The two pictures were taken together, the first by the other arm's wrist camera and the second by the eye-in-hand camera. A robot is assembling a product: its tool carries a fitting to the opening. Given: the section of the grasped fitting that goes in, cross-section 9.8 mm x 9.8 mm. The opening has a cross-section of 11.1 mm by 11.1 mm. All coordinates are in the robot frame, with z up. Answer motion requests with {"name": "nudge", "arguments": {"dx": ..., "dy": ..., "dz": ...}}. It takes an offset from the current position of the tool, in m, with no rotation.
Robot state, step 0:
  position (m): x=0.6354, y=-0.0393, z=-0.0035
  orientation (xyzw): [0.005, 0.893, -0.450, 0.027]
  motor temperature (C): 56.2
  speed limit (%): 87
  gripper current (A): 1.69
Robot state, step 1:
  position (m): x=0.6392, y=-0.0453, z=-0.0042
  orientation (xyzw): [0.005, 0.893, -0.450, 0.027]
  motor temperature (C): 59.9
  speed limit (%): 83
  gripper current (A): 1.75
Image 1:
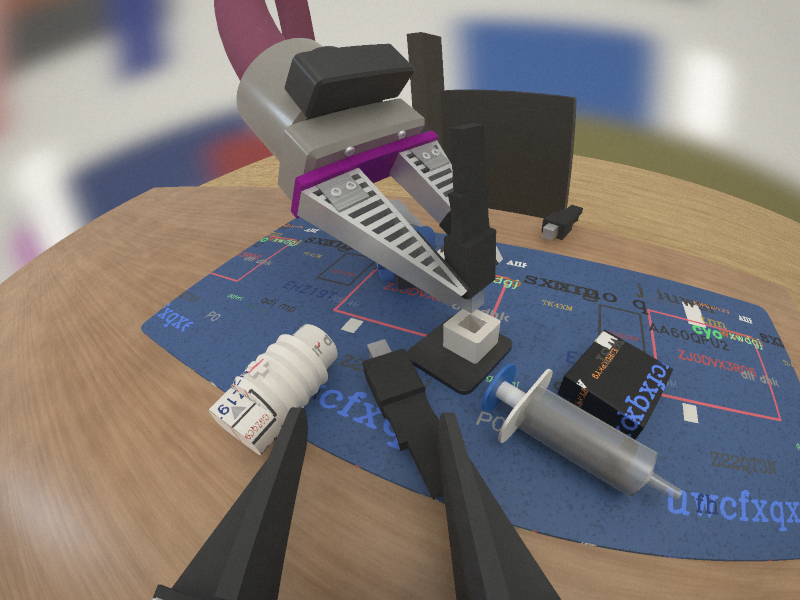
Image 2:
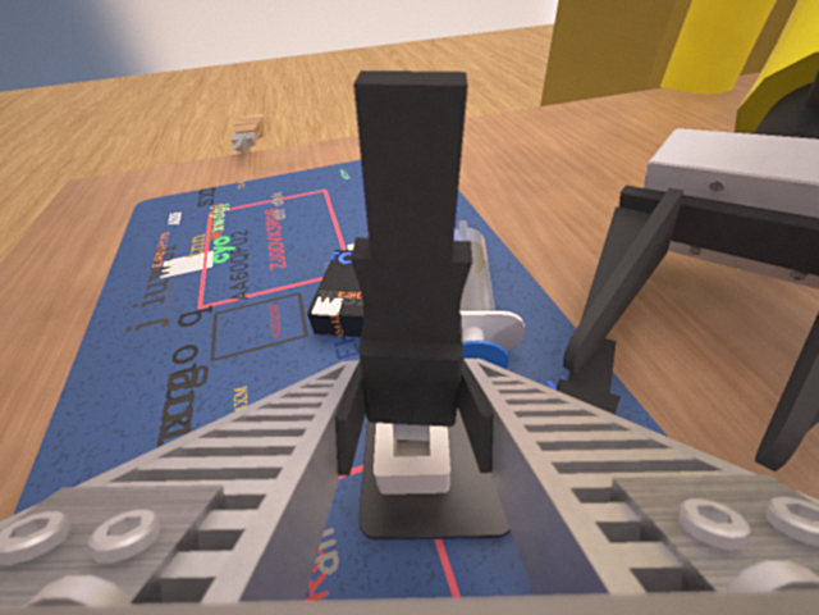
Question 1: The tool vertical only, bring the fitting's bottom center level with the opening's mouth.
{"name": "nudge", "arguments": {"dx": 0.0000, "dy": 0.0000, "dz": -0.0115}}
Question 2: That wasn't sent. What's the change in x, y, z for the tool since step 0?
x=0.0038, y=-0.0060, z=-0.0007
